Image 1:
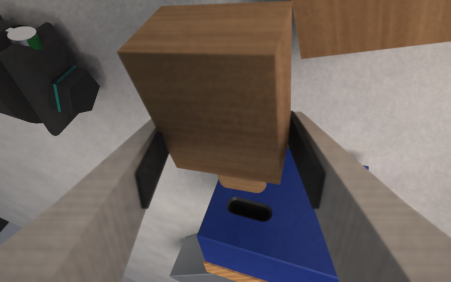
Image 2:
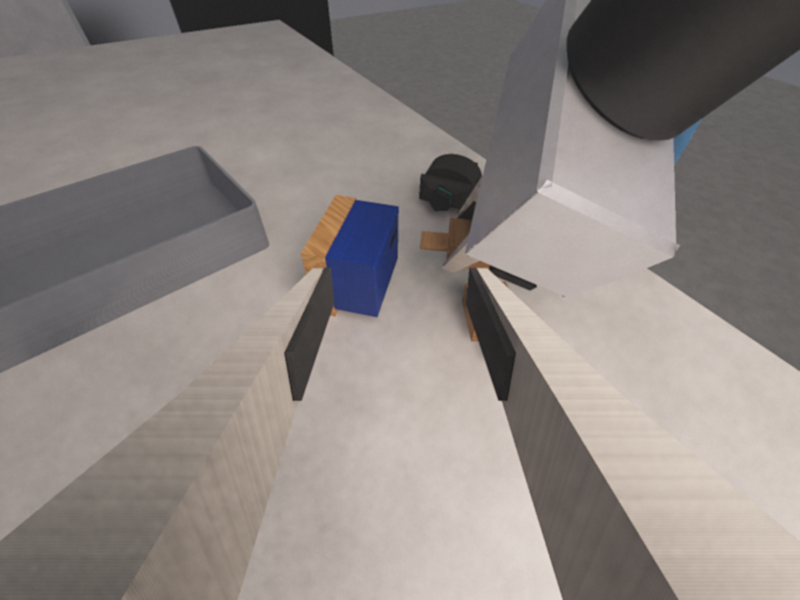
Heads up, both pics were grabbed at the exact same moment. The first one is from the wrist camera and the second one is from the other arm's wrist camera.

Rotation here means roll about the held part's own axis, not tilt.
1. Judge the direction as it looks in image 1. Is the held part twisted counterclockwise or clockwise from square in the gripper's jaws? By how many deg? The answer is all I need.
clockwise, 16°
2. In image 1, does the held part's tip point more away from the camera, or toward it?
away
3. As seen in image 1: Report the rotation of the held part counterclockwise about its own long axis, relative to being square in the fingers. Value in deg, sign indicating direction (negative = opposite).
-16
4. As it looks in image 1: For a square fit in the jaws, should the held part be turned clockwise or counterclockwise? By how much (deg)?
counterclockwise, 16°
